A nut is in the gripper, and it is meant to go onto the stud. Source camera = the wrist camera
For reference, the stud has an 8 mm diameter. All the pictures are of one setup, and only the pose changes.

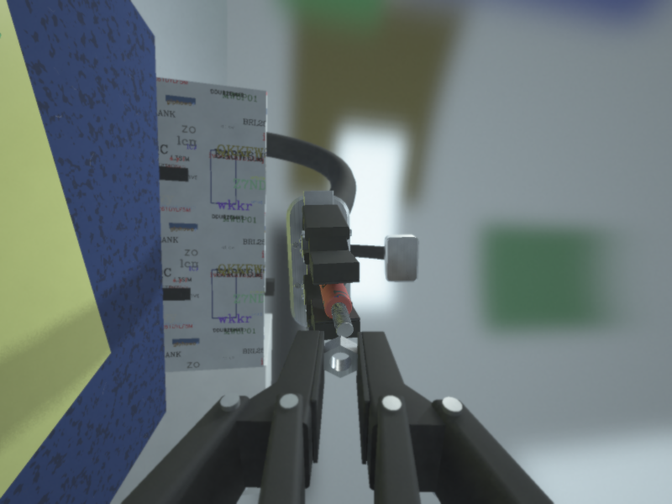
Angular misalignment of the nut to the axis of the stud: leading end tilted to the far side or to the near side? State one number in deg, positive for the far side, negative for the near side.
6
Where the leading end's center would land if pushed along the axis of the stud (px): [336, 333]
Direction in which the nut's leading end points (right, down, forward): [0.02, -0.30, 0.95]

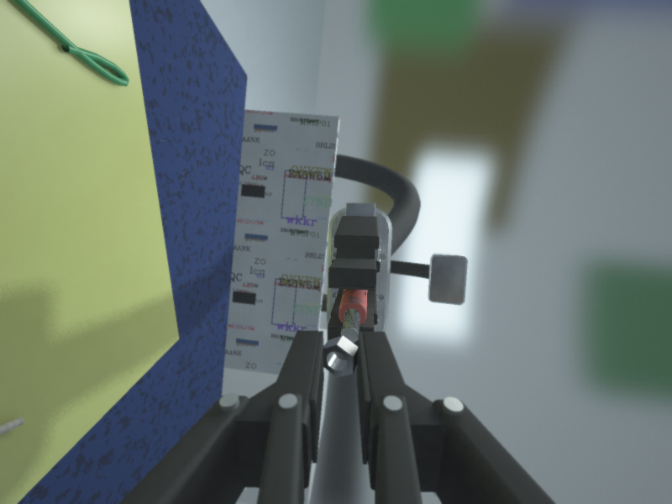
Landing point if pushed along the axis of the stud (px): [344, 338]
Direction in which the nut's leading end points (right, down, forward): [0.35, -0.27, 0.90]

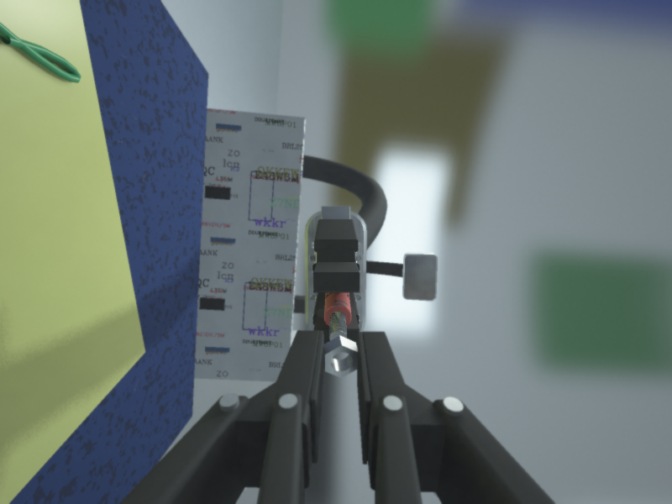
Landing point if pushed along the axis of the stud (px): [339, 335]
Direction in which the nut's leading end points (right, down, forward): [-0.11, -0.29, 0.95]

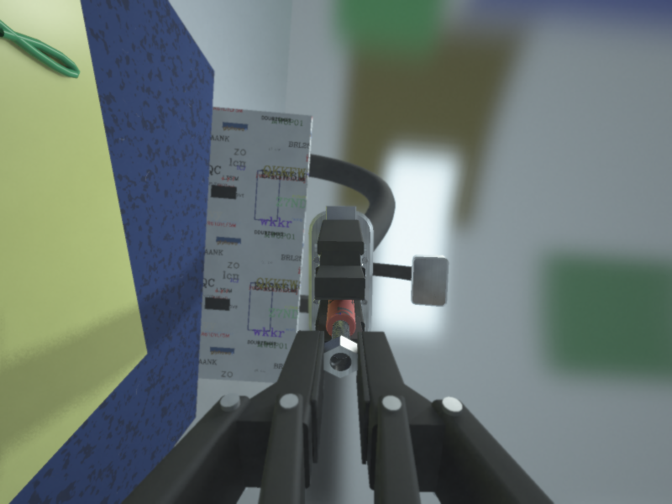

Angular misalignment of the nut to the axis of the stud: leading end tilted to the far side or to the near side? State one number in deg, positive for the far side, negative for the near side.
0
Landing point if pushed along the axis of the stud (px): [340, 350]
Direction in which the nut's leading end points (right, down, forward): [0.02, -0.30, 0.95]

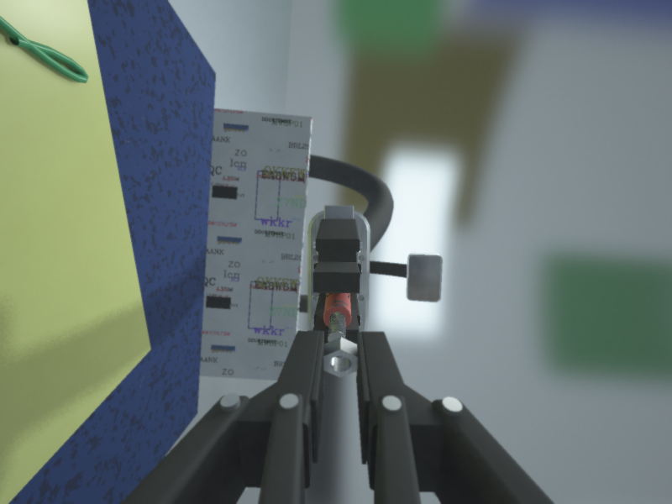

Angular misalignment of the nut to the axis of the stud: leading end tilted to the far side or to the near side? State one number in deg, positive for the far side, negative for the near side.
-10
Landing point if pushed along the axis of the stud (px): [340, 337]
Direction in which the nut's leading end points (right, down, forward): [0.03, -0.45, 0.89]

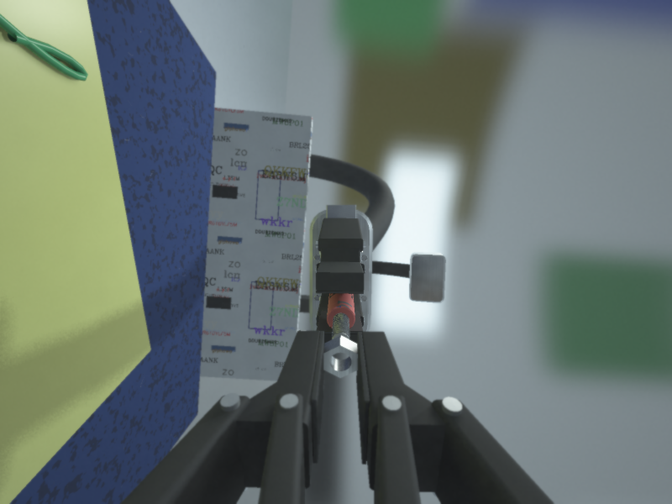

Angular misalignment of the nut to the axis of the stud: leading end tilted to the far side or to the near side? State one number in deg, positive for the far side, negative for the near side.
0
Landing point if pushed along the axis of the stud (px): [340, 341]
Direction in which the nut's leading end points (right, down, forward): [0.02, -0.30, 0.95]

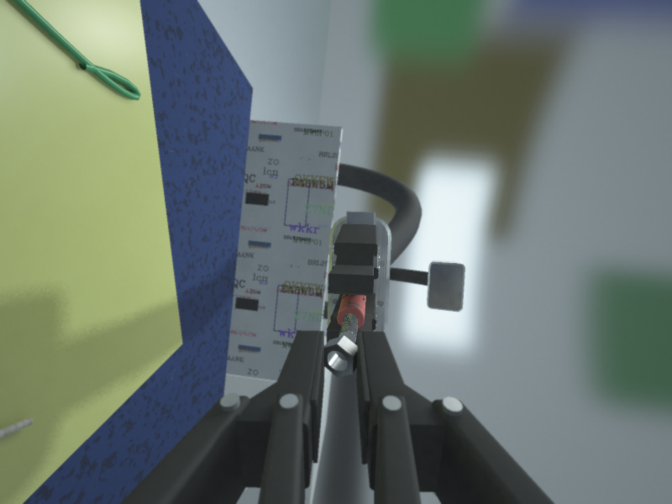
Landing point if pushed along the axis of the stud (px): [347, 334]
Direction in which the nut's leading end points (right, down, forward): [0.42, -0.24, 0.88]
